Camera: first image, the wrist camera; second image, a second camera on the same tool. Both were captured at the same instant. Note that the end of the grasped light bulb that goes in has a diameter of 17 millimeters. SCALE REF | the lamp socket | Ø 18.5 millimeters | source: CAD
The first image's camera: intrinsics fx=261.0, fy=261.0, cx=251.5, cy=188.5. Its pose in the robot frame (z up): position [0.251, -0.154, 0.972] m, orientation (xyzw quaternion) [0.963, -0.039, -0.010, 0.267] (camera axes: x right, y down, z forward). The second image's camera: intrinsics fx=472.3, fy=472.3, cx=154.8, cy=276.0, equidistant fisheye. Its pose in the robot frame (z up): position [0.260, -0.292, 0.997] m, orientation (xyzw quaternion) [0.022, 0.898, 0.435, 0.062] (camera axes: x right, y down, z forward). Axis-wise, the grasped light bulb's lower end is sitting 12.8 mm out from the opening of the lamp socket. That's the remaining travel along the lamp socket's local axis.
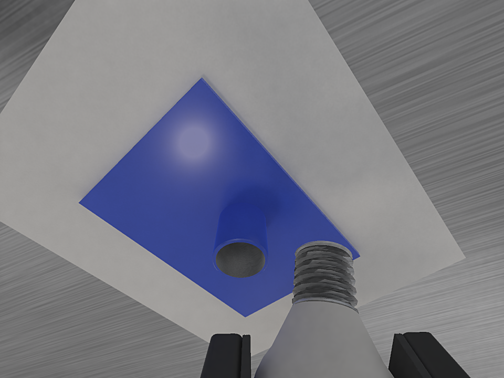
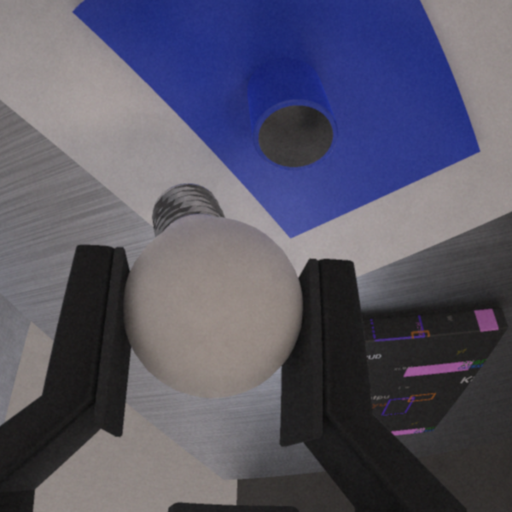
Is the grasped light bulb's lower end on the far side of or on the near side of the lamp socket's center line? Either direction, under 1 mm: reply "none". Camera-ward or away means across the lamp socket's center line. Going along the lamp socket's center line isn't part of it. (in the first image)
near side
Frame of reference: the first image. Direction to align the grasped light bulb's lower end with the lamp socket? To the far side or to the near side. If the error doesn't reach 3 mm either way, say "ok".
far side
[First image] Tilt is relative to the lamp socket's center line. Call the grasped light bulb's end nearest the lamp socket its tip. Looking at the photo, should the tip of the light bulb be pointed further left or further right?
It should be pointed further left.
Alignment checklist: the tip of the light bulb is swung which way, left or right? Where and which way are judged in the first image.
right
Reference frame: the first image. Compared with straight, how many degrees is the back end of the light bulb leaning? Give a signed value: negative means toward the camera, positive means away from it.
+16°
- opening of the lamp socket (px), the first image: (240, 260)
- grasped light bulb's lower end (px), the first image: (323, 254)
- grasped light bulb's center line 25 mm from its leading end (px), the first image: (324, 349)
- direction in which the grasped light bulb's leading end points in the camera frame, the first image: [0.17, -0.73, 0.66]
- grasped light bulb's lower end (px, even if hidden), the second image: (185, 213)
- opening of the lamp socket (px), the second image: (296, 137)
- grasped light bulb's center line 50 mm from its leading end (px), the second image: (227, 360)
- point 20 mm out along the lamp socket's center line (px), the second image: (307, 191)
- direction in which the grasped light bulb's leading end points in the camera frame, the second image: [-0.08, -0.57, 0.82]
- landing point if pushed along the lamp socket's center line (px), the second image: (188, 179)
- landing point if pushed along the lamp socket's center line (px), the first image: (314, 227)
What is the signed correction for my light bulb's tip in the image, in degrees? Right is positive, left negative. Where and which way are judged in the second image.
12°
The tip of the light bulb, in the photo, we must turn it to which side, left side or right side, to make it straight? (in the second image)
right
